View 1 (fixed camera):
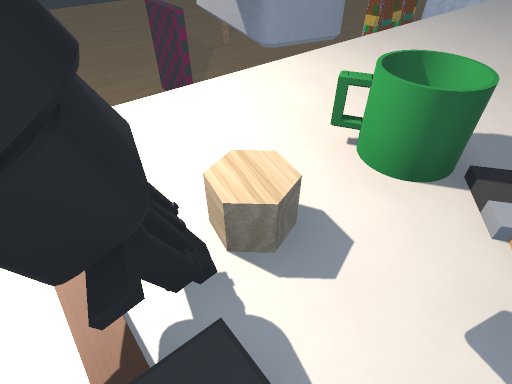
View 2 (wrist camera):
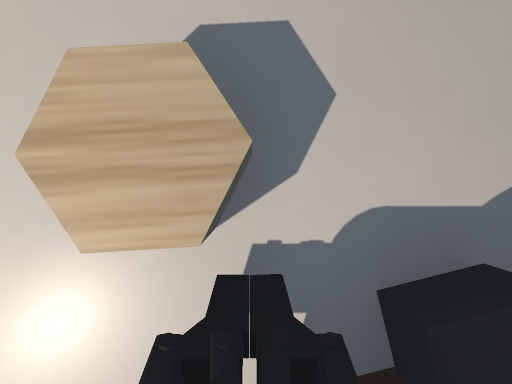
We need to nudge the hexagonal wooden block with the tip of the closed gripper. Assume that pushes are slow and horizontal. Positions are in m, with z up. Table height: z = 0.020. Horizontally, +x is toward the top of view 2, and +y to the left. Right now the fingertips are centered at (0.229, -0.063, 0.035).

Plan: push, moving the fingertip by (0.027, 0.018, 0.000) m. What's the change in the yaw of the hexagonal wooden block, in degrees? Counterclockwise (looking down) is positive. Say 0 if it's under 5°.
0

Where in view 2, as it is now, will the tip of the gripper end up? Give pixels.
(197, 211)

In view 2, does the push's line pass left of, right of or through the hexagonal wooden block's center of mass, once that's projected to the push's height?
Through it
